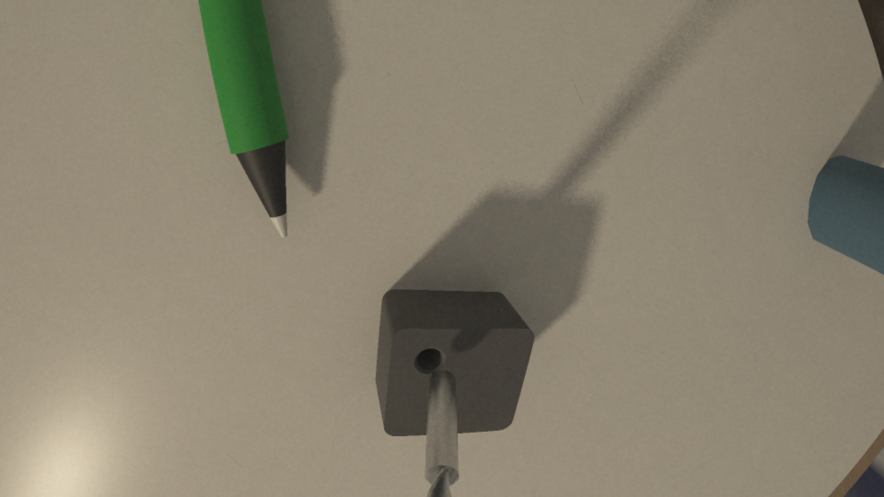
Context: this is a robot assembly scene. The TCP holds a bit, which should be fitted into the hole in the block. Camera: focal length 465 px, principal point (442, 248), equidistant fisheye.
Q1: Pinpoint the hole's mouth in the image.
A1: (430, 360)
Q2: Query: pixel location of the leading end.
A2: (442, 379)
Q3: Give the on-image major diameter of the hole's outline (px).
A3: 26 px
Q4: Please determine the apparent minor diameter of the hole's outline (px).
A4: 21 px
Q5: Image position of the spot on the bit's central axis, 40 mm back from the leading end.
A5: (441, 476)
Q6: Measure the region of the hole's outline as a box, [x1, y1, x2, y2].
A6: [417, 349, 443, 371]
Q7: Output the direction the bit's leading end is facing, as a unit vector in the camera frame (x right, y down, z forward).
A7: [0.00, -0.35, 0.93]
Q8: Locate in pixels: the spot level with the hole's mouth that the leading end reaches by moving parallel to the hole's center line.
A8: (437, 367)
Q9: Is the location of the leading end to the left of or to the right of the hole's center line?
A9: right
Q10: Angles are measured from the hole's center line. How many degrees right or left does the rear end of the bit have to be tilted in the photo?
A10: 12° right.
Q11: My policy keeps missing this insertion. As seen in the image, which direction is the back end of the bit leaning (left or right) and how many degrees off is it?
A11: Left, 12 degrees
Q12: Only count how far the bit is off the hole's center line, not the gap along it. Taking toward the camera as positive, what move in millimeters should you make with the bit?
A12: 3 mm
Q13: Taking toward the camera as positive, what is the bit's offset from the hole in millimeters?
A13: -3 mm
